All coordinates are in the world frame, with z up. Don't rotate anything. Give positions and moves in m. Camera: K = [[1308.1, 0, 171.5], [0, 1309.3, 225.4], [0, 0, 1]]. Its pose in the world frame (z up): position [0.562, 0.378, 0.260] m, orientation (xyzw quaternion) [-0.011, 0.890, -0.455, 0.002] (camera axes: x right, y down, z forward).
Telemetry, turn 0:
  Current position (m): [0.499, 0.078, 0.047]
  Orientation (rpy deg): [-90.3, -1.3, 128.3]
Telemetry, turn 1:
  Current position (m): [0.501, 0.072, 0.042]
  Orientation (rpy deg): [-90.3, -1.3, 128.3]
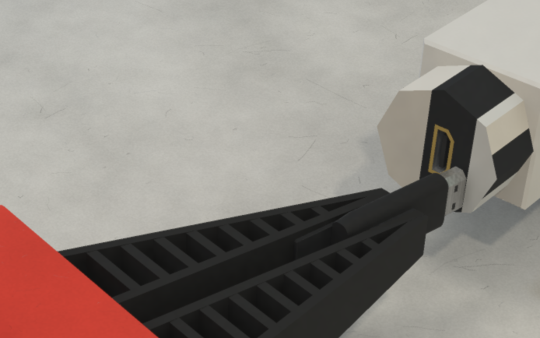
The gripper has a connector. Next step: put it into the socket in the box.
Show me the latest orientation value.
[-90.3, -1.3, 128.3]

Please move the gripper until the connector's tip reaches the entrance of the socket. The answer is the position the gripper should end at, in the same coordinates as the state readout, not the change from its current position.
[0.507, 0.066, 0.051]

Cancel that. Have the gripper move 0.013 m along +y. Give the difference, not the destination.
[0.000, 0.013, 0.000]
